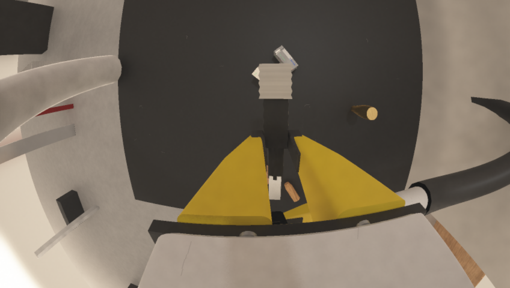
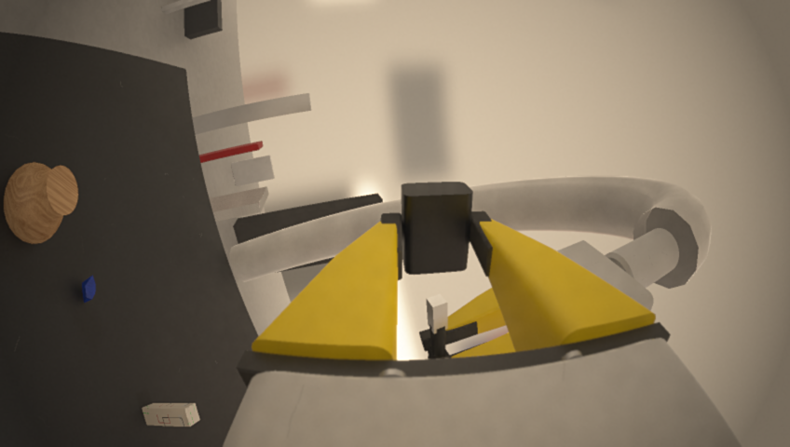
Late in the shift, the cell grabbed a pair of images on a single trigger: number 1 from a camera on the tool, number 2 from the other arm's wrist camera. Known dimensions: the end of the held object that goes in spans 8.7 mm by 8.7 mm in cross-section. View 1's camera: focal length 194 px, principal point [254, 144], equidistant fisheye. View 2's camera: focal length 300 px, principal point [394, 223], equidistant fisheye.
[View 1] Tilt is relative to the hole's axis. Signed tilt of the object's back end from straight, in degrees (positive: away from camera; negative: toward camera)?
-5°

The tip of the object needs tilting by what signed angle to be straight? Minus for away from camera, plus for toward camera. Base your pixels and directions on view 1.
+5°

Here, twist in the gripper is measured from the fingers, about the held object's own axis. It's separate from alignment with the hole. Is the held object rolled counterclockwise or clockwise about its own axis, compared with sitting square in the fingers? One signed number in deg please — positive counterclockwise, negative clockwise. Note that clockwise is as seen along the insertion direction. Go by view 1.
-10

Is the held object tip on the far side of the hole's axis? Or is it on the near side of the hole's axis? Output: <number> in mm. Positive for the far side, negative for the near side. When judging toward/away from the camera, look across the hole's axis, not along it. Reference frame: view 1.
3.3

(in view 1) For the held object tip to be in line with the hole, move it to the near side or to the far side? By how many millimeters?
near side, 3.3 mm

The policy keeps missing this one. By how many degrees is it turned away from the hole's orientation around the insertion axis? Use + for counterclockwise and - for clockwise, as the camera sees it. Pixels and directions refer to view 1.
-16°

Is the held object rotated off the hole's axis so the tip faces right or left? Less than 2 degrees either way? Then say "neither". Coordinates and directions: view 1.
neither
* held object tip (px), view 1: [274, 196]
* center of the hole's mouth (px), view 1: [275, 225]
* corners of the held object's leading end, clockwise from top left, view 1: [270, 193], [280, 194], [279, 199], [269, 199]
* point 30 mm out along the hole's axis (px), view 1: [277, 193]
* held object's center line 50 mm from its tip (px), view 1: [276, 134]
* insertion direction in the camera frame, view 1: [0.00, 0.98, 0.22]
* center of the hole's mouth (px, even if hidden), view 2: [446, 260]
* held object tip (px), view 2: [436, 300]
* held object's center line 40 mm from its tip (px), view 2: [438, 348]
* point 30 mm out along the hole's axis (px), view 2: [443, 307]
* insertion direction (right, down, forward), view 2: [-0.03, -0.92, -0.40]
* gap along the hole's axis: 25.4 mm
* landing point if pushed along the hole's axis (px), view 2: [438, 260]
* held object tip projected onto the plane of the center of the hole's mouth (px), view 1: [273, 222]

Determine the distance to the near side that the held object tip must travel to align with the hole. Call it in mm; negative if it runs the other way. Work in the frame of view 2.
0.1

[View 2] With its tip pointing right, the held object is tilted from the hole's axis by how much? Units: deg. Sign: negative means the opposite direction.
-4

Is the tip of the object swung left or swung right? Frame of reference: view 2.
It's swung left.

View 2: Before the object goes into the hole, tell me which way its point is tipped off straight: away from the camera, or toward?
Toward
